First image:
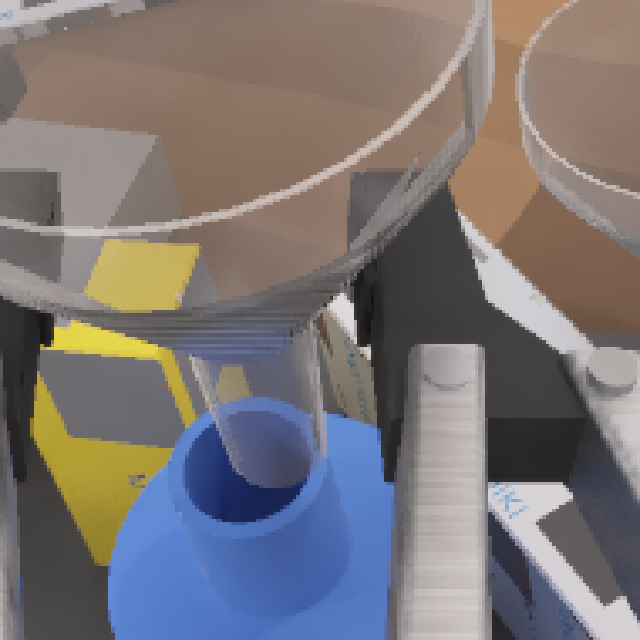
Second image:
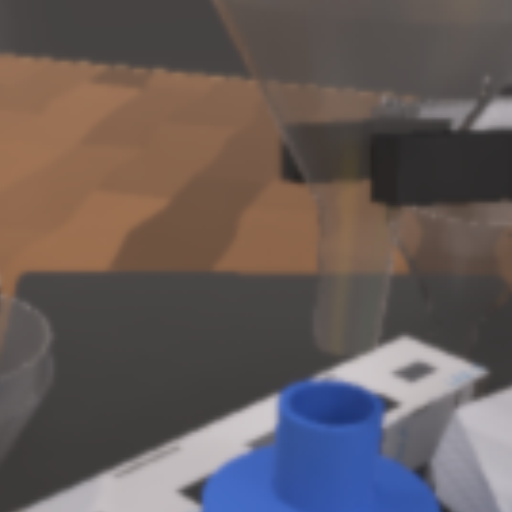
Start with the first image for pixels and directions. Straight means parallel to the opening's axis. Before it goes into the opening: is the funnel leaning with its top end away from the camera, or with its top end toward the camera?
toward
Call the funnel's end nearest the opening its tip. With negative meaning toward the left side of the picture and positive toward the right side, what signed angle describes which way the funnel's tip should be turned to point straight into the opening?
+2°
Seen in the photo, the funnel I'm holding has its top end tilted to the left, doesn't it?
No
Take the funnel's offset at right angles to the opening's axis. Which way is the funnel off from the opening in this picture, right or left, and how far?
Right, 4.5 mm
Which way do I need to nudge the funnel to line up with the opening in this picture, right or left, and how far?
Left, 4.5 mm
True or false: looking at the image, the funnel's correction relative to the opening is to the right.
False
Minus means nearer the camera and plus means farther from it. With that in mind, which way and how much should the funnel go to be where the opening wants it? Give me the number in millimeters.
+5.7 mm
